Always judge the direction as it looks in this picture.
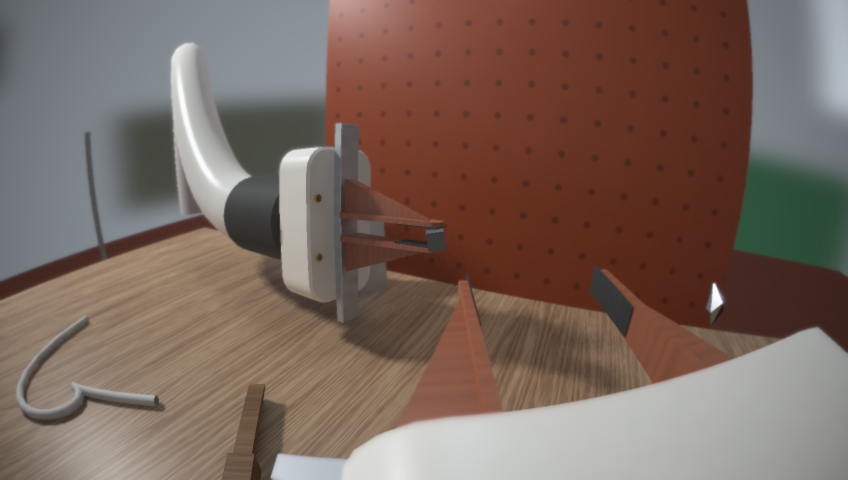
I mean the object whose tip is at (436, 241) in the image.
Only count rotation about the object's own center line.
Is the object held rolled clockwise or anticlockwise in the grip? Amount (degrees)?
Anticlockwise, 9 deg
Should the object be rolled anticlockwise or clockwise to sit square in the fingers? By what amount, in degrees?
Clockwise, 9 deg
